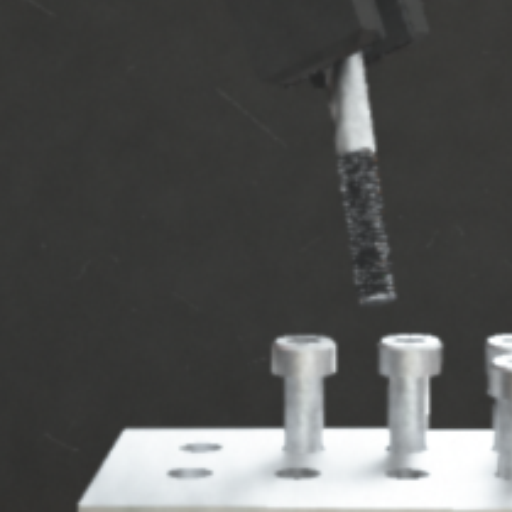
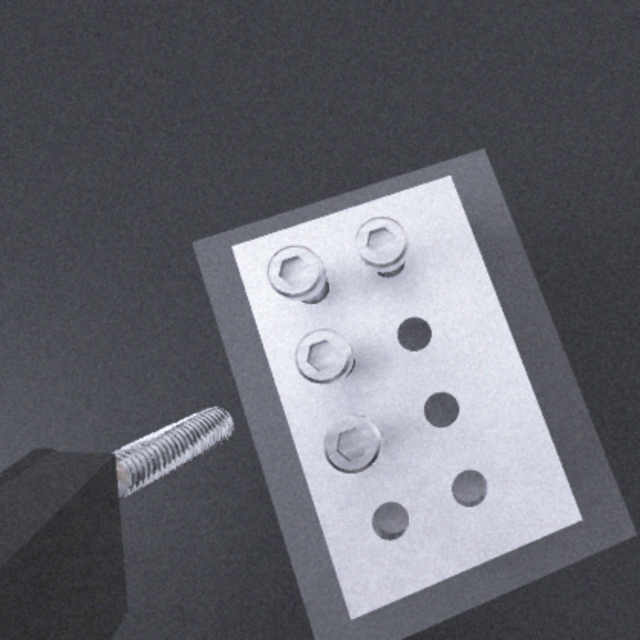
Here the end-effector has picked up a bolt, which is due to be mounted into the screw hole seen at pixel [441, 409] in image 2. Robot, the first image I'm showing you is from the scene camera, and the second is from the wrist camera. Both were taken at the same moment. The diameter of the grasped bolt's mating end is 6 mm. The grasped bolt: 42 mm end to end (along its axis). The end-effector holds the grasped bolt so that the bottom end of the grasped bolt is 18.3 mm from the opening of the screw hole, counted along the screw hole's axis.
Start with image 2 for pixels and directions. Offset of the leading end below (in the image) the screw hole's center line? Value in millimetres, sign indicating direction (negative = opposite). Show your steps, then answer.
Leading end at [217, 424], screw hole at [441, 409]
Gap along the axis ≈ 18.3 mm
Pushed straight in, it lands at [250, 422]
Its miss has a component of 12.6 px down in the image
Scale that way ≈ 5.47 px/mm
Offset = 12.6 / 5.47 = 2.3 mm
Final answer: +2.3
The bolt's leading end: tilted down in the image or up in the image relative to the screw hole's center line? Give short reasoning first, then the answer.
Leading end at [217, 424]
10 mm back along its center line: [174, 446]
If it were straight, that would be at [193, 426]
The difference has a component of 20.1 px down in the image
At about 7.29 px/mm, that's 20.1 / 7.29 = 2.8 mm
Its rear end leans asin(2.8 / 10) = 16° that way, so its leading end points up in the image
Final answer: up
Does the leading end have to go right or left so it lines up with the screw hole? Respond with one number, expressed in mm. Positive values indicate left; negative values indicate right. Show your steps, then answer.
Leading end at [217, 424], screw hole at [441, 409]
Gap along the axis ≈ 18.3 mm
Pushed straight in, it lands at [250, 422]
Its miss has a component of 190.4 px left
Scale that way ≈ 5.46 px/mm
Offset = 190.4 / 5.46 = 34.9 mm
Final answer: -34.9
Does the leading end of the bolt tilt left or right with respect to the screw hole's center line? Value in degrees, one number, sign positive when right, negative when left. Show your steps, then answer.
Leading end at [217, 424]
10 mm back along its center line: [174, 446]
If it were straight, that would be at [193, 426]
The difference has a component of 19.0 px left
At about 7.37 px/mm, that's 19.0 / 7.37 = 2.6 mm
Its rear end leans asin(2.6 / 10) = 15° that way, so its leading end points right
Final answer: +15
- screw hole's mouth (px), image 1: [298, 473]
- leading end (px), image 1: [377, 301]
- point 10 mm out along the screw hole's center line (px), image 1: [297, 402]
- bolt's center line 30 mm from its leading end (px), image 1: [348, 103]
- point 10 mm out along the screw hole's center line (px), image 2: [441, 409]
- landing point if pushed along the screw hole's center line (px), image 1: [375, 421]
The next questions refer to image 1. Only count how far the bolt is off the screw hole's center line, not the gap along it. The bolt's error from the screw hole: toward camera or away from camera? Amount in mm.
Away from camera, 33.1 mm.
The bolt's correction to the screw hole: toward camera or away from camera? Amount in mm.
Toward camera, 33.1 mm.
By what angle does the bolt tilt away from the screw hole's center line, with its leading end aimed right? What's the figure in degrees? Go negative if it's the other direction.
+9
